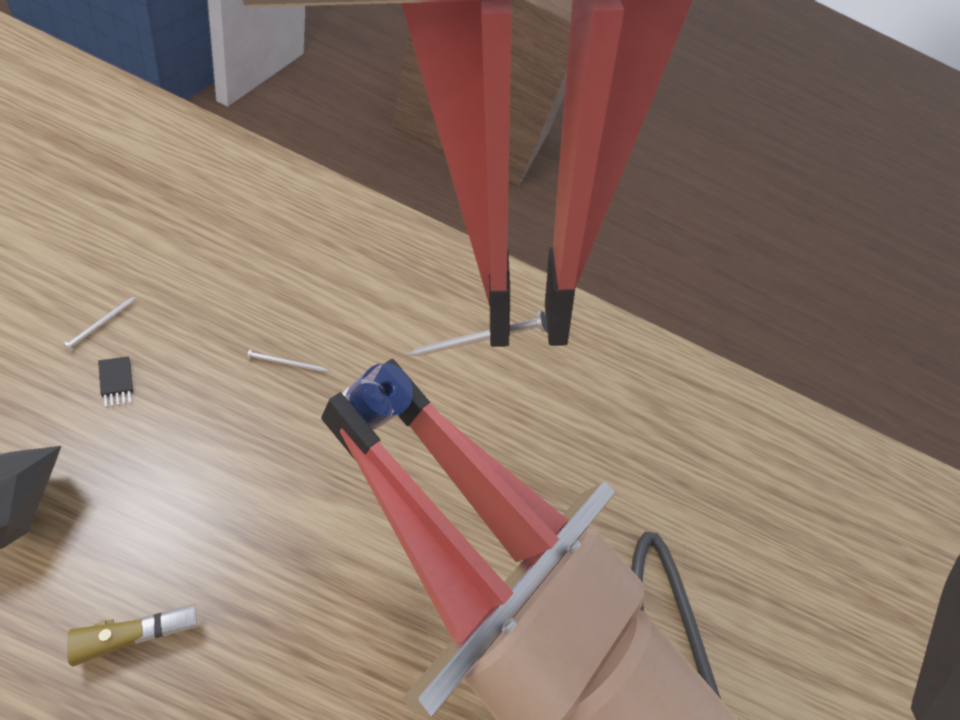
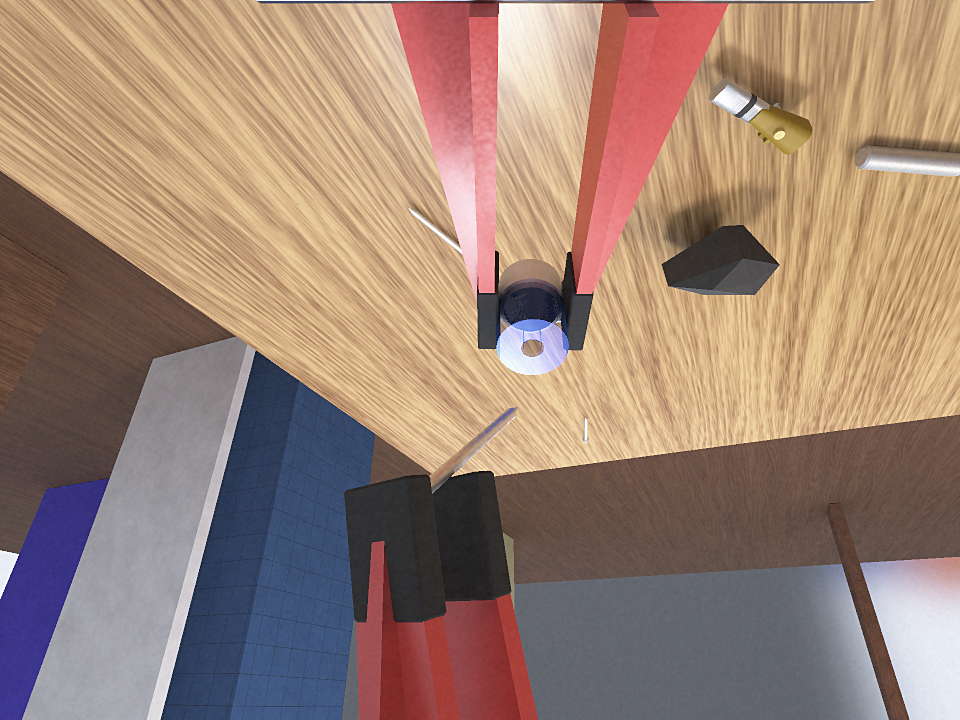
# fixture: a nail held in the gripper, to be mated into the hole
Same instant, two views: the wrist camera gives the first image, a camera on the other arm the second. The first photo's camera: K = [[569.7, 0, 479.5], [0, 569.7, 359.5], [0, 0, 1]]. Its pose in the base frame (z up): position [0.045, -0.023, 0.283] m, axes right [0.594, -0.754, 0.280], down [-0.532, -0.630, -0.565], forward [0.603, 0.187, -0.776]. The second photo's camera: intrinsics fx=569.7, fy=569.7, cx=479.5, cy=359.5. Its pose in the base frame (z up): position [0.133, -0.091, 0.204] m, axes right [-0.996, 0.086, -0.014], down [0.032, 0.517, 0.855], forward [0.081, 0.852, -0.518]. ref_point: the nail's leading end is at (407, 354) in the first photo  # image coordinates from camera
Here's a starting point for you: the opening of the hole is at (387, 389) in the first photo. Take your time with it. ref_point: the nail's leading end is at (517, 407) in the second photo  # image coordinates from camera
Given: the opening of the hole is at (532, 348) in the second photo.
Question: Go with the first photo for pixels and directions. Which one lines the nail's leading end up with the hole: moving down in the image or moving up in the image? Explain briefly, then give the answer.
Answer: Tip at (407, 354), hole at (387, 389)
Gap along the axis ≈ 15.9 mm
Pushed straight in, it lands at (387, 371)
Its miss has a component of 17.0 px up in the image
Scale that way ≈ 2.94 px/mm
Offset = 17.0 / 2.94 = 5.8 mm
=> down
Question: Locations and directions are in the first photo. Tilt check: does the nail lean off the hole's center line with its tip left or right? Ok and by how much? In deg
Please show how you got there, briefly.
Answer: Tip at (407, 354)
30 mm back along its center line: (498, 332)
If it were straight, that would be at (454, 314)
The difference has a component of 54.1 px right
At about 3.36 px/mm, that's 54.1 / 3.36 = 16.1 mm
Its tail end leans asin(16.1 / 30) = 32° that way, so its tip points left
=> left, 32°
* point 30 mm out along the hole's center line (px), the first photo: (428, 356)
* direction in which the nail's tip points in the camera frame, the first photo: [-0.89, 0.20, 0.41]
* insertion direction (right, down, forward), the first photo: [-0.50, 0.34, 0.80]
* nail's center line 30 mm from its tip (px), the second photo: (453, 464)
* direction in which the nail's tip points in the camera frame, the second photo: [0.45, -0.28, 0.85]
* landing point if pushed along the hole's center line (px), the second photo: (516, 361)
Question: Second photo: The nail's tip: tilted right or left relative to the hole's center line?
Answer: right
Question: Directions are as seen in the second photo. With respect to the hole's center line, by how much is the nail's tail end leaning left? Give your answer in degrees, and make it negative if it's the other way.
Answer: 23
